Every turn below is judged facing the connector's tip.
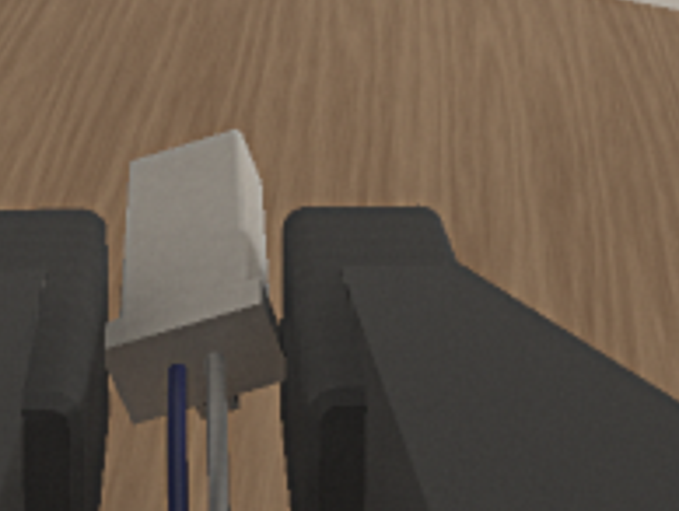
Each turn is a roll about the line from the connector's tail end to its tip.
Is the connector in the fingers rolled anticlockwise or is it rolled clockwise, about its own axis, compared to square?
clockwise
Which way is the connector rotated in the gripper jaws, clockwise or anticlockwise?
clockwise
